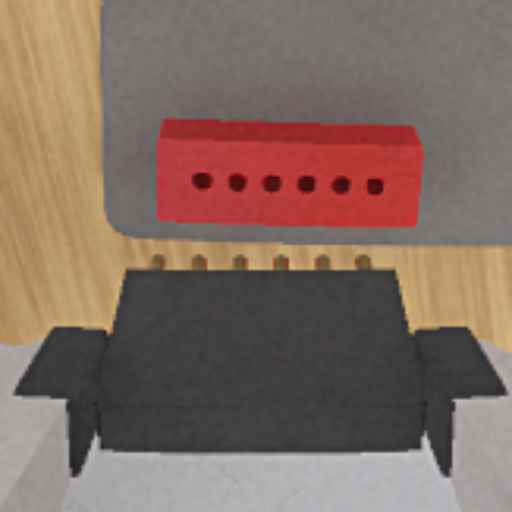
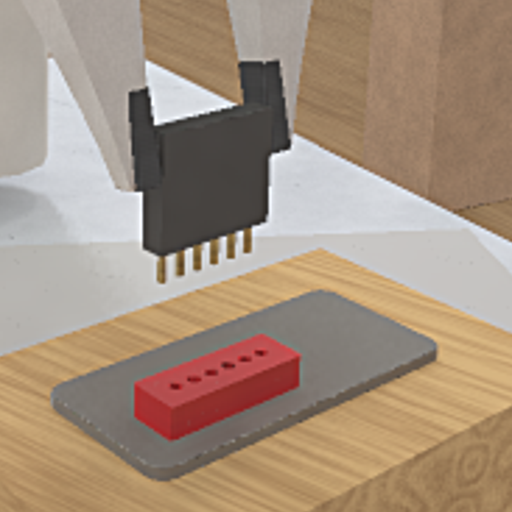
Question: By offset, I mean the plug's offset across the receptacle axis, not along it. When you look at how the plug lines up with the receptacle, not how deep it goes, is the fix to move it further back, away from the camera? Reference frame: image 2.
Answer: Yes

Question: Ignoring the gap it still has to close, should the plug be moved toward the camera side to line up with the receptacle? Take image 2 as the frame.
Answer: No

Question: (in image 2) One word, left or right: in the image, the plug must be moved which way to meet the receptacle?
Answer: right

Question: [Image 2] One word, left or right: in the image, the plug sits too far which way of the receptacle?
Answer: left

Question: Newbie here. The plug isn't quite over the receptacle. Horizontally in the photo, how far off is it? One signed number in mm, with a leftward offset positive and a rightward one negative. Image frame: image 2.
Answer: +4 mm

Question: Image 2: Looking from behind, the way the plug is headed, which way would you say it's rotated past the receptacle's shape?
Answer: Counterclockwise.

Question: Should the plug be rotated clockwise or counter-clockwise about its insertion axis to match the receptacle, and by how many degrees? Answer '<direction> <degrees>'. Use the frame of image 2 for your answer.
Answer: clockwise 2
